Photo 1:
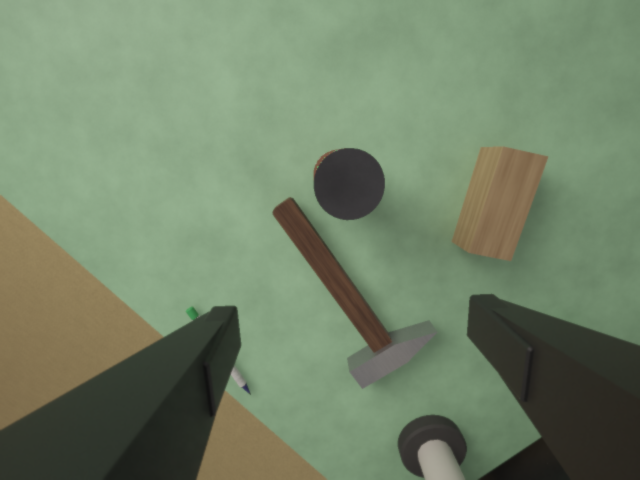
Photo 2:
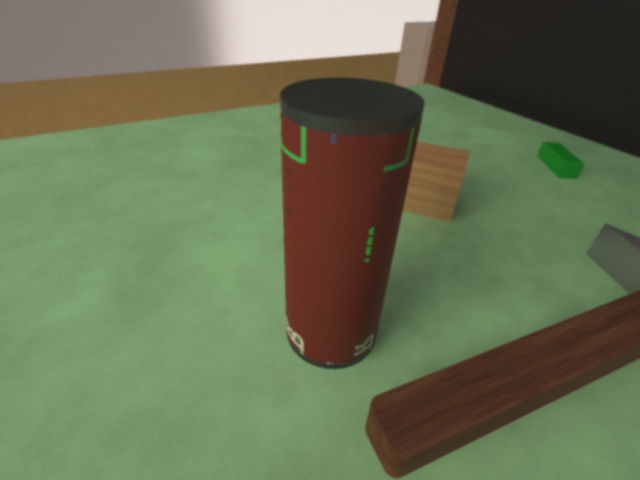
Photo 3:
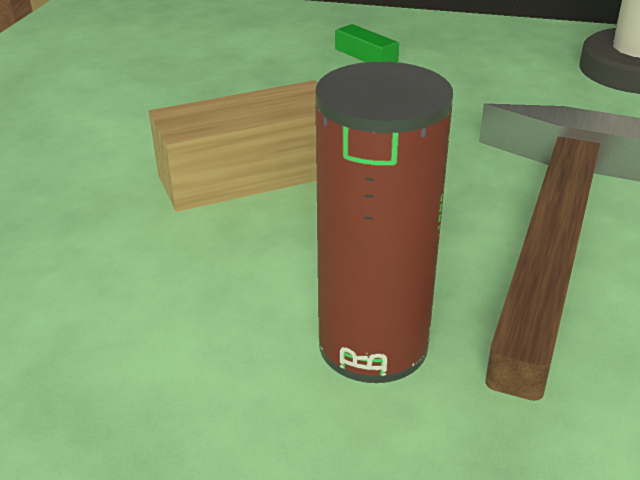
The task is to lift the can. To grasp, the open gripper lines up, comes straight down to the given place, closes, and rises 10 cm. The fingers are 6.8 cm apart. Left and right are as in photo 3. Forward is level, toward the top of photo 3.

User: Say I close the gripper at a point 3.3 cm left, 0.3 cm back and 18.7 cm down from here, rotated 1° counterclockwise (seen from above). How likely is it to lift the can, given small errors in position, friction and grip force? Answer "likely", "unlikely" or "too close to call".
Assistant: likely
